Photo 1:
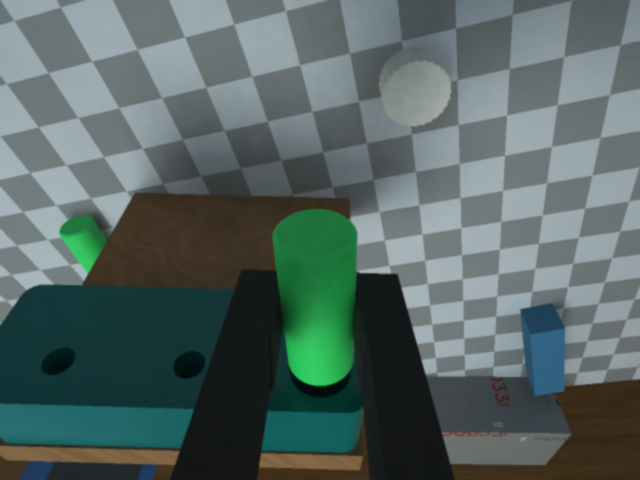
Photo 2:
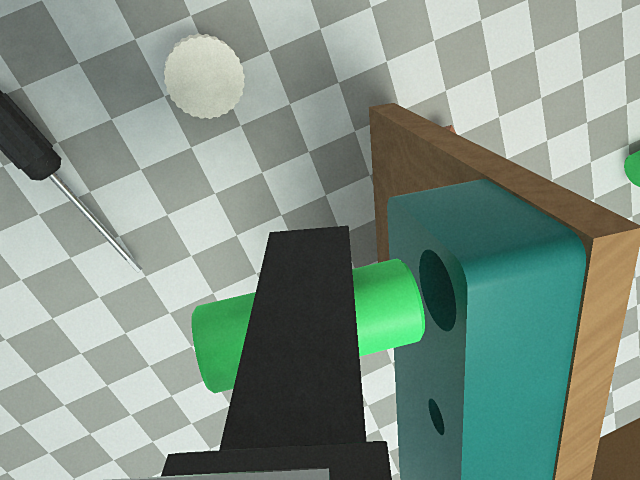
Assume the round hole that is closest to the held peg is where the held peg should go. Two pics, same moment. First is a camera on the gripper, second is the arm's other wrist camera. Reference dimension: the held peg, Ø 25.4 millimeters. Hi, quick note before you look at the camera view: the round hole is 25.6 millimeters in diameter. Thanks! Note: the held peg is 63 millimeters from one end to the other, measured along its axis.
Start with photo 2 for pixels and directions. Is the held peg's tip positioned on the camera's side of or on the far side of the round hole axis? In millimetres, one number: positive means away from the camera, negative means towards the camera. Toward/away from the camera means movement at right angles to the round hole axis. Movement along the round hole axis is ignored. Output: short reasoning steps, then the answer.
Photo 2: tip at [410, 298], round hole at [436, 290]
Photo 1: tip at [320, 358], round hole at [320, 368]
Let g be the gap along the axis, d the offset away from photo 2's camera, and s the offset downward in photo 2
s ≈ 0.7 mm
In photo 2 it looks 8.0 mm out along the axis: 0.93 g + 0.36 d = 8.0
In photo 1 it looks 0.1 mm across the axis (right is positive): -0.6 d - 0.8 s = 0.1
Solving: g = 9.0 mm, d = -1.1 mm
Answer: -1.1

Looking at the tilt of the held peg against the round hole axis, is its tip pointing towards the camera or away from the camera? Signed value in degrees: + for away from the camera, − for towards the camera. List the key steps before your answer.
If it were straight, the held peg would be seen about 72° from end-on
It's seen about 76° from end-on
Its back end leans 76 - 72 = 4° away from the camera, so its tip points towards the camera
Answer: -4

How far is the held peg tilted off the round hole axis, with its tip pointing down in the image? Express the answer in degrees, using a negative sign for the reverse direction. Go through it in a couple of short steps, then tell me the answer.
Tip at [410, 298]
50 mm back along its center line: [247, 338]
If it were straight, that would be at [246, 337]
The difference has a component of 1.7 px down in the image
At about 3.52 px/mm, that's 1.7 / 3.52 = 0.5 mm
Its back end leans asin(0.5 / 50) = 1° that way, so its tip points up in the image
Answer: -1
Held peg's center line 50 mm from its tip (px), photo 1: [316, 263]
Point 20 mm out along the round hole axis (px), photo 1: [321, 339]
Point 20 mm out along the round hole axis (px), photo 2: [374, 304]
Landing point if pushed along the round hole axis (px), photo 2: [438, 292]
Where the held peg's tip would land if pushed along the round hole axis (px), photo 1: [320, 370]

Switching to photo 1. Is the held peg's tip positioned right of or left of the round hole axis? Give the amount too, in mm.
Right, 0.1 mm
